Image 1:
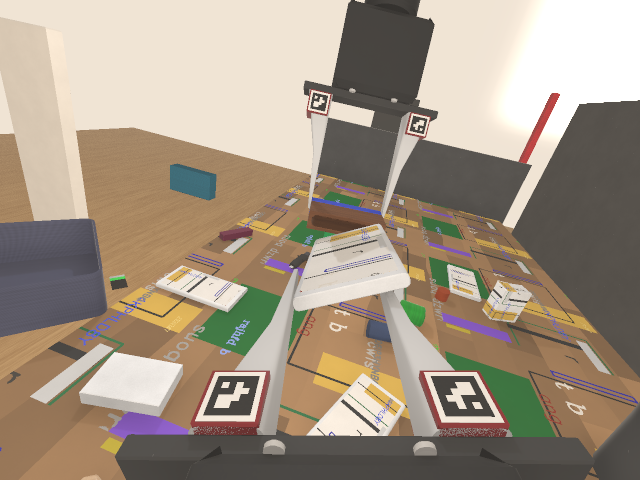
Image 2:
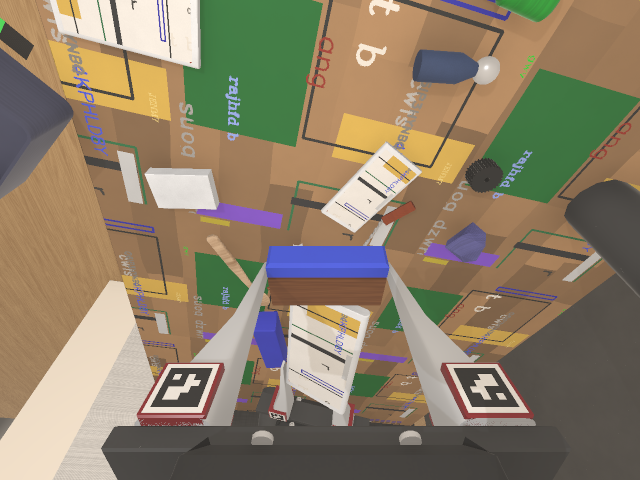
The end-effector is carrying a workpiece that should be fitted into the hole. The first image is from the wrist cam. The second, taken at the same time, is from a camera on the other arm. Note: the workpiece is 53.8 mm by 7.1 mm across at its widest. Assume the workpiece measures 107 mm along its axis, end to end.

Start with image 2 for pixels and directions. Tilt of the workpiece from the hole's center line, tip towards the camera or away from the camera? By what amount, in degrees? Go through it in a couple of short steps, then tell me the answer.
Tip at (329, 296)
50 mm back along its center line: (321, 349)
If it were straight, that would be at (327, 337)
The difference has a component of 12.6 px towards the camera
At about 1.29 px/mm, that's 12.6 / 1.29 = 9.8 mm
Its tail end leans asin(9.8 / 50) = 11° that way, so its tip points away from the camera
Answer: away, 11°
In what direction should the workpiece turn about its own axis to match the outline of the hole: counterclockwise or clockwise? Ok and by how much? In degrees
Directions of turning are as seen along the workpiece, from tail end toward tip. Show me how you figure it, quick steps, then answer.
Across its tip, its midline runs from (293, 281) to (368, 313)
Matched to the hole, that would run from (287, 294) to (370, 299)
So it's rolled about 28° counterclockwise
Answer: clockwise, 28°
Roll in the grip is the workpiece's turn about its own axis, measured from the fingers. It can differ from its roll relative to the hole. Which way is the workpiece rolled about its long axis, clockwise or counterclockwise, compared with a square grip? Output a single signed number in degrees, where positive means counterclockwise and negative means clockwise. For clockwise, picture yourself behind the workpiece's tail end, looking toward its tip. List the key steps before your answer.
Across its tip, its midline runs from (293, 281) to (368, 313)
Square in the fingers, that would run from (289, 287) to (371, 306)
So it's rolled about 15° counterclockwise
Answer: 15
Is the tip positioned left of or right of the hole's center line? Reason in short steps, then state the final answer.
Tip at (329, 296), hole at (326, 294)
Gap along the axis ≈ 7.3 mm
Pushed straight in, it lands at (329, 289)
Its miss has a component of 3.2 px right
Scale that way ≈ 1.66 px/mm
Offset = 3.2 / 1.66 = 1.9 mm
Answer: right
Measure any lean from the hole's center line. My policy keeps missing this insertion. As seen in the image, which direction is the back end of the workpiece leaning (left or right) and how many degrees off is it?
Left, 5 degrees
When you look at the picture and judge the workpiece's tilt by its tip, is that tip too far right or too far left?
The tip is too far right.
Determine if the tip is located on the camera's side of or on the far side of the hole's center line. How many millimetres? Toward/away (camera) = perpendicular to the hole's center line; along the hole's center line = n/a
far side, 3.8 mm
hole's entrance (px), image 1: (346, 227)
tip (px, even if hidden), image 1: (348, 235)
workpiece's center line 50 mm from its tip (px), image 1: (348, 254)
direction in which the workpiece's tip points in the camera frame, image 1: [0.08, -0.25, 0.96]
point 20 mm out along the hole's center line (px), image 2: (325, 313)
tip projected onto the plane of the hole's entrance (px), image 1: (347, 231)
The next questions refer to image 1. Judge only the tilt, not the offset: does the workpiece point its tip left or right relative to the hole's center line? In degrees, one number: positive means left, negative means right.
-1
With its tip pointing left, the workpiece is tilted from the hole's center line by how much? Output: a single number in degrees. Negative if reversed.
-1
